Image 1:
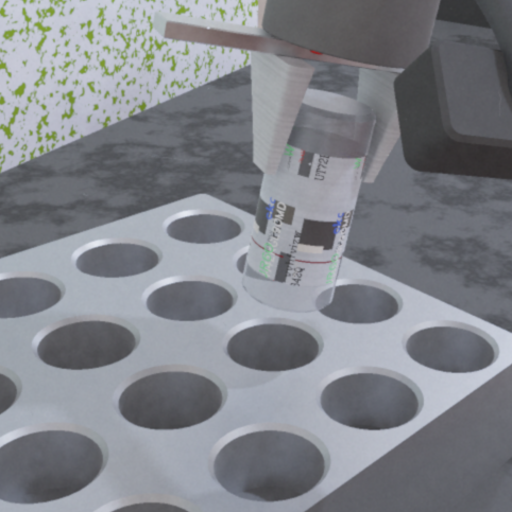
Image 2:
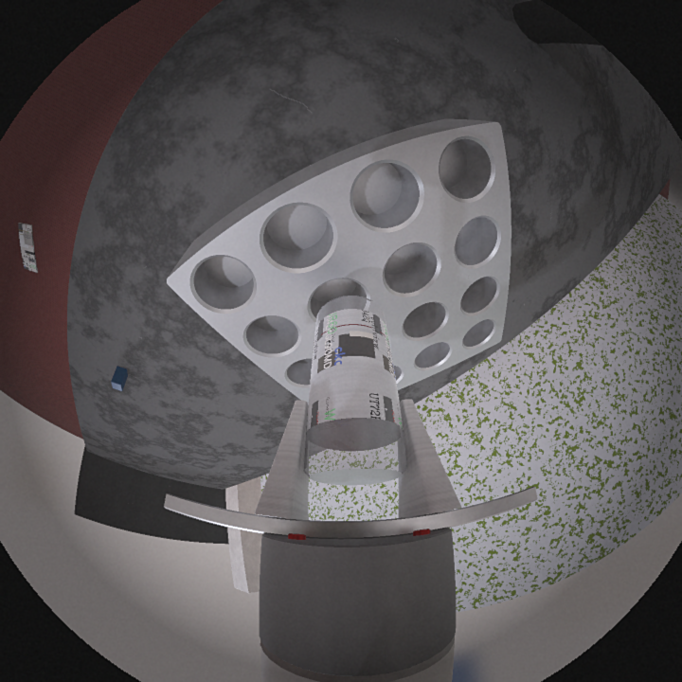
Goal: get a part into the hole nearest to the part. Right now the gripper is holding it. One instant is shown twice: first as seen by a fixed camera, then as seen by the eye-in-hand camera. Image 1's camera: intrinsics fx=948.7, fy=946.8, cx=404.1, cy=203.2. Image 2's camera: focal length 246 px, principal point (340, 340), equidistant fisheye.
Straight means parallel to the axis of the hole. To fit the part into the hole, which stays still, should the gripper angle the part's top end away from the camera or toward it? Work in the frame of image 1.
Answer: Angle the top end 5 degrees toward the camera.

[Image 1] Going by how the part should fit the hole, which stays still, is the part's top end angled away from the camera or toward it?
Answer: The top end is angled 5 degrees away from the camera.

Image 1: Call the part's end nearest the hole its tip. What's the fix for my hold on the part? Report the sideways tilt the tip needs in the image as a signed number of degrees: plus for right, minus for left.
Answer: 10°

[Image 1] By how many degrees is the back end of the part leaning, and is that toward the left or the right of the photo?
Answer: 10°, toward the right.

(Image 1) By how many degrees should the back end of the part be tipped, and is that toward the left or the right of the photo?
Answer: 10°, toward the left.

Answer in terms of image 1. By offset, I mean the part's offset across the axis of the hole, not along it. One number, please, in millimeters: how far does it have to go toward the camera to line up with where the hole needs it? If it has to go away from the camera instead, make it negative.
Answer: -12.9 mm

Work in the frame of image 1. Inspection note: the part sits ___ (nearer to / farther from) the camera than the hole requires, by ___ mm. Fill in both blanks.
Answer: Nearer to, 12.9 mm

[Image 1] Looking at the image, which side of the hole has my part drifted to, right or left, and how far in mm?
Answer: Right, 4.5 mm

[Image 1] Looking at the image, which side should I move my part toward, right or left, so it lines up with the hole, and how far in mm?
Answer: Left, 4.5 mm
